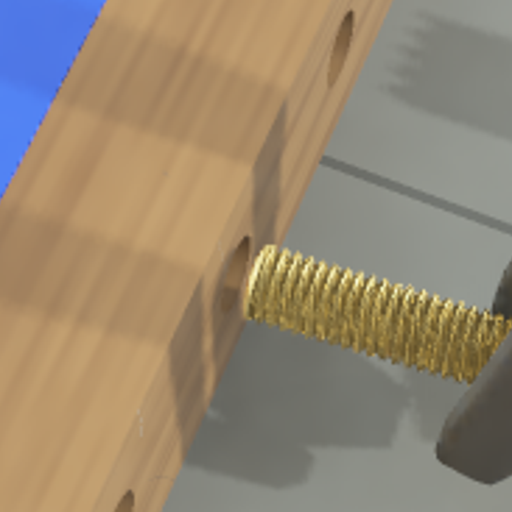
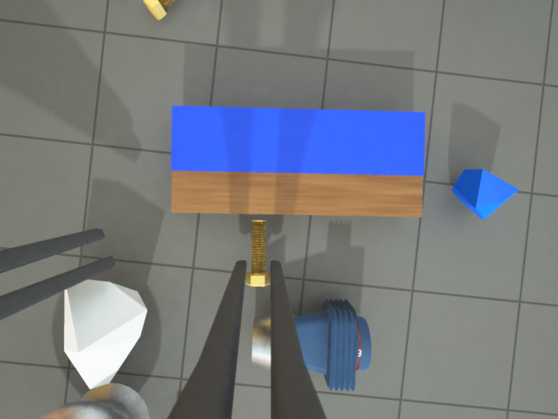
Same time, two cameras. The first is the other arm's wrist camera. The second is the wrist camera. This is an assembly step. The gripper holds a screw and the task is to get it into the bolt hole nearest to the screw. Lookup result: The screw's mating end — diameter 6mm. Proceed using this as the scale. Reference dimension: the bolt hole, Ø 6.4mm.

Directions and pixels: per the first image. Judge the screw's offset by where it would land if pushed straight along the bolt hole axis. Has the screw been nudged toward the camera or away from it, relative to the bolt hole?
Toward it

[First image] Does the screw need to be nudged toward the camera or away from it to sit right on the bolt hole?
Away from it
